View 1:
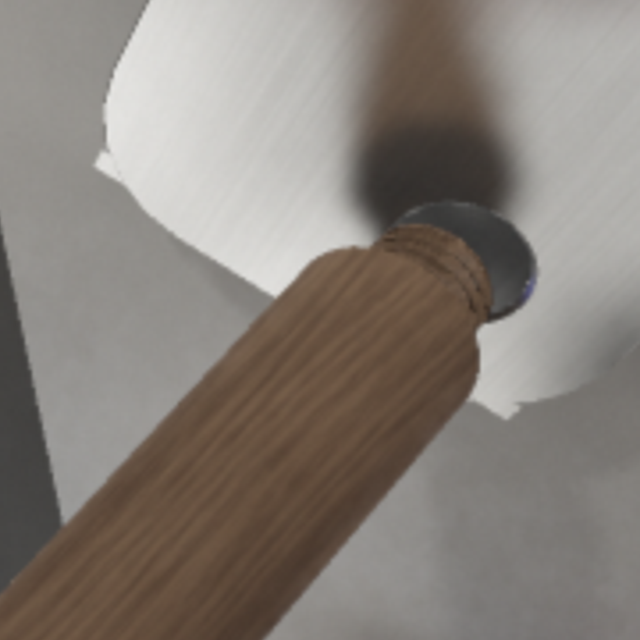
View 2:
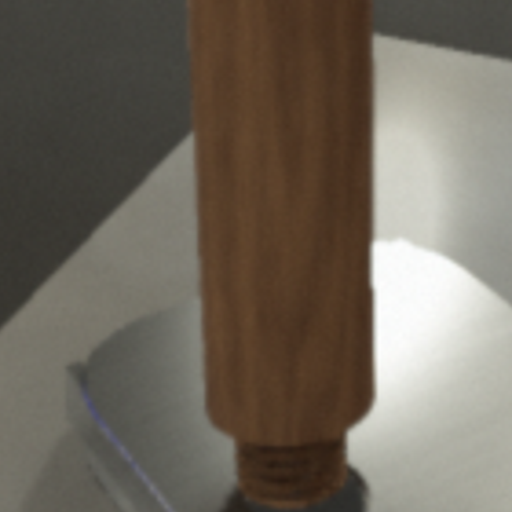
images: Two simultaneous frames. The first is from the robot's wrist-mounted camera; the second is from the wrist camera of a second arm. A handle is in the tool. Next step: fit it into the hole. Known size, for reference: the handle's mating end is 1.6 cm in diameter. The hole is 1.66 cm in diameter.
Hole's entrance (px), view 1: (457, 265)
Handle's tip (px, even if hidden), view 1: (429, 280)
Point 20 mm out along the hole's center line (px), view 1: (425, 369)
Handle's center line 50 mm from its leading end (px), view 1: (208, 530)
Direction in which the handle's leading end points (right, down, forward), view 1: [0.62, -0.43, 0.66]
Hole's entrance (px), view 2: (307, 492)
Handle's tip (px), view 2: (290, 477)
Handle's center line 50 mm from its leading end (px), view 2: (281, 125)
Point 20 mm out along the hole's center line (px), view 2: (333, 390)
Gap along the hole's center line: 2.7 mm
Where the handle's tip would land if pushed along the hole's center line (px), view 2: (288, 489)
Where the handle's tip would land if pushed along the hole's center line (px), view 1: (433, 268)
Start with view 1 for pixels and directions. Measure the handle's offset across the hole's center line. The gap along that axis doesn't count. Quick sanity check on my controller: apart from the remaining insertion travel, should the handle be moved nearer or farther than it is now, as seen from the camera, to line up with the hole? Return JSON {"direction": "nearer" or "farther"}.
{"direction": "nearer"}
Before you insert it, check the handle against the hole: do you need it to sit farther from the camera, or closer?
Closer
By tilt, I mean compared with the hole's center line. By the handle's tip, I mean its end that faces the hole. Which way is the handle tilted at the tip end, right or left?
Right
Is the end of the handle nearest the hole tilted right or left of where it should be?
right
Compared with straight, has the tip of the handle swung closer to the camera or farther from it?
farther
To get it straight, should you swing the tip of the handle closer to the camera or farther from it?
closer
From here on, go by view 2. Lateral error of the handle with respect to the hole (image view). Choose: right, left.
Left
